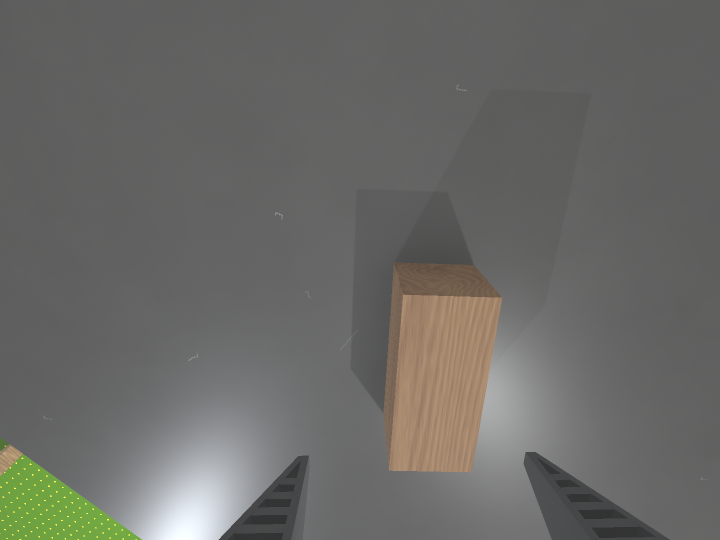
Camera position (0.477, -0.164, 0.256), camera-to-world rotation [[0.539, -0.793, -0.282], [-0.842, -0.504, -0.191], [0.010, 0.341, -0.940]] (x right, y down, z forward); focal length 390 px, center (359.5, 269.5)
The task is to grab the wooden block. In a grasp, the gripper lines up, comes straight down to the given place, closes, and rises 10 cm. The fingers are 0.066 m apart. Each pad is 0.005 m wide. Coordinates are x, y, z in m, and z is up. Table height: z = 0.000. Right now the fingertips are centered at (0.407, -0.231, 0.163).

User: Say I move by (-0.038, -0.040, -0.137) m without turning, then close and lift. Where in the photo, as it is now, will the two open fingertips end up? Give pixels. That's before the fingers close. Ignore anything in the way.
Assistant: (355, 361) and (451, 359)

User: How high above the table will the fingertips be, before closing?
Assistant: 0.026 m

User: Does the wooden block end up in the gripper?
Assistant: No

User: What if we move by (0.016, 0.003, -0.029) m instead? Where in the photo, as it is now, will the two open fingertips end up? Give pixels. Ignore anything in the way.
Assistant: (332, 366) and (514, 363)

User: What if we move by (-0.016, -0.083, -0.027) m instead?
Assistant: (467, 516) and (622, 513)

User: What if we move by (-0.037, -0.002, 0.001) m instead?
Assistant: (259, 539) and (458, 536)

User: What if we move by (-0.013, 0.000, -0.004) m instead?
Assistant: (291, 478) and (493, 475)

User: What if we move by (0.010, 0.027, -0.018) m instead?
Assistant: (261, 364) and (461, 361)

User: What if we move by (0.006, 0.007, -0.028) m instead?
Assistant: (310, 382) and (490, 379)

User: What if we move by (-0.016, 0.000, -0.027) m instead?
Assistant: (295, 432) and (467, 429)
